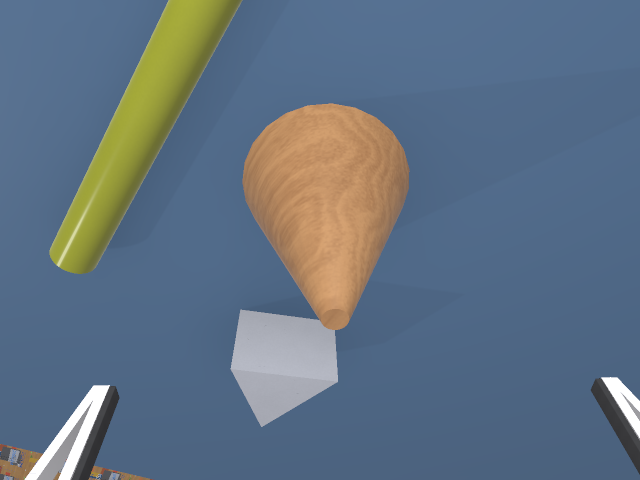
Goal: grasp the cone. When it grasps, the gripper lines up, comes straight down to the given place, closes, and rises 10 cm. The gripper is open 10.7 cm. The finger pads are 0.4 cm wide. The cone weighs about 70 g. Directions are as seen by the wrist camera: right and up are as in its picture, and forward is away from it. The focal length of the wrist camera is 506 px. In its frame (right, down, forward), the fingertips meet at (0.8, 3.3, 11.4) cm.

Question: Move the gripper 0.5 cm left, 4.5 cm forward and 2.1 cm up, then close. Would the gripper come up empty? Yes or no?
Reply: No
